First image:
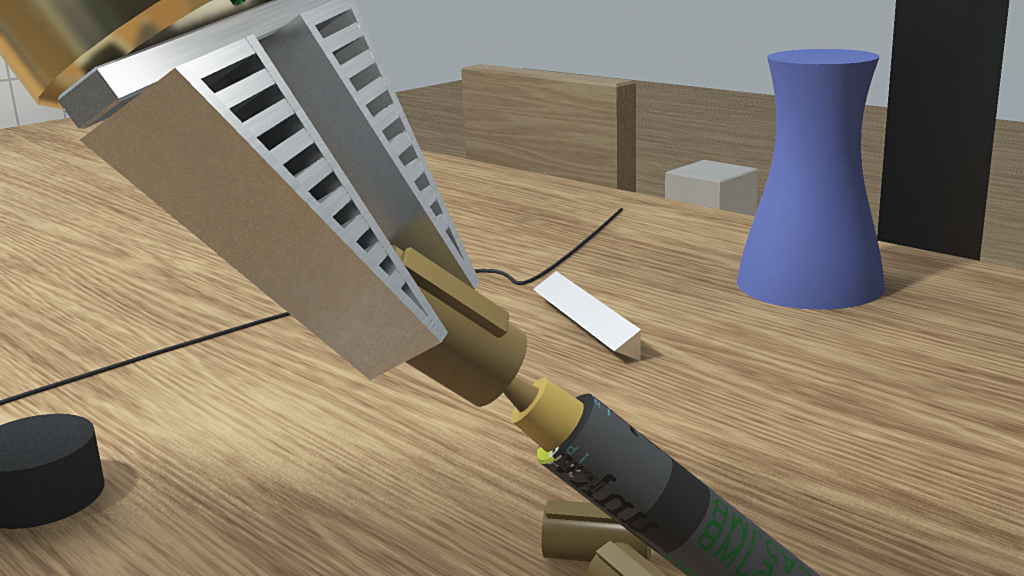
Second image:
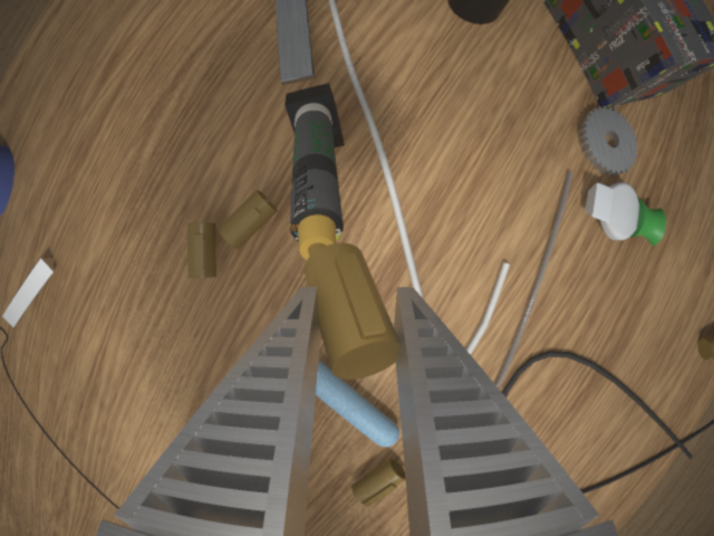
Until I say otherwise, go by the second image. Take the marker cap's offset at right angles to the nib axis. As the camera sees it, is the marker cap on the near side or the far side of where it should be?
the near side
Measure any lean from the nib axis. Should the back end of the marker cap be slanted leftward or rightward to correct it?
It should be slanted leftward.
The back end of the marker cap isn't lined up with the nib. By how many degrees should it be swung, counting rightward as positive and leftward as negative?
-10.5°
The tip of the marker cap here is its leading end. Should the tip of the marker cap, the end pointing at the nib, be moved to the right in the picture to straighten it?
Yes
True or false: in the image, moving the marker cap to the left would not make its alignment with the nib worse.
True
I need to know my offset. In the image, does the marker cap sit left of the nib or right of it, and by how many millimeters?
Right of it, 5 mm
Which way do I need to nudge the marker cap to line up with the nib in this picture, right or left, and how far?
Left, 5 mm
